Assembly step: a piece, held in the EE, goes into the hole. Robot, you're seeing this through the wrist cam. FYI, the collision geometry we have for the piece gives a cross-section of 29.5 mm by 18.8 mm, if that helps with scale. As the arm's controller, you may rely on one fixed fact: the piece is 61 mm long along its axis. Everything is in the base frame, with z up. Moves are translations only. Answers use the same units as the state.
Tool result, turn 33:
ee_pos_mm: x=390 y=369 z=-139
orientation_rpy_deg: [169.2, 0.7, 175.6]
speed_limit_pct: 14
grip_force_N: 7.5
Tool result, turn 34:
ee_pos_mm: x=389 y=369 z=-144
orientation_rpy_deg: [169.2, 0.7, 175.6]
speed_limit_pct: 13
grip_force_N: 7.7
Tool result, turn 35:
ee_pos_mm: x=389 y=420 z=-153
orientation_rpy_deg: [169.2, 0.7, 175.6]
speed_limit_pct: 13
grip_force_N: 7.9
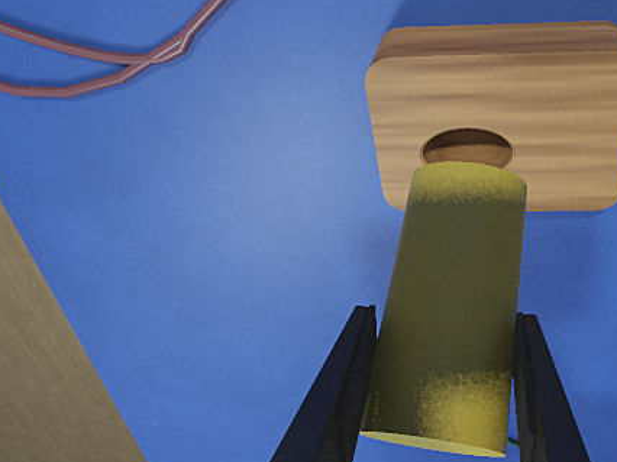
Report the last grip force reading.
7.9 N
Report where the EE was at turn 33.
x=390 y=369 z=-139
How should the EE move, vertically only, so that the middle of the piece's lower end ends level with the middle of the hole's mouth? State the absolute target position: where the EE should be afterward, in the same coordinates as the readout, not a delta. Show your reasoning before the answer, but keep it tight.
Now at x=389 y=420 z=-153
Move by x=0 y=0 z=-39
x: 389 + 0 = 389
y: 420 + 0 = 420
z: -153 - 39 = -192
Answer: x=389 y=420 z=-192
